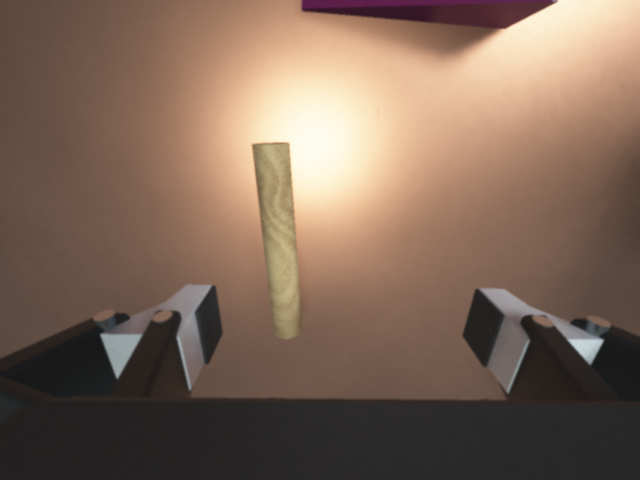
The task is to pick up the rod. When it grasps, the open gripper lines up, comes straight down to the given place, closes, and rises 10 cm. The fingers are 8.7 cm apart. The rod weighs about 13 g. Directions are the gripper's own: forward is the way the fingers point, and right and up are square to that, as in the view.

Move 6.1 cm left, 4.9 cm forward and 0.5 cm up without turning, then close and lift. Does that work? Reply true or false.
true
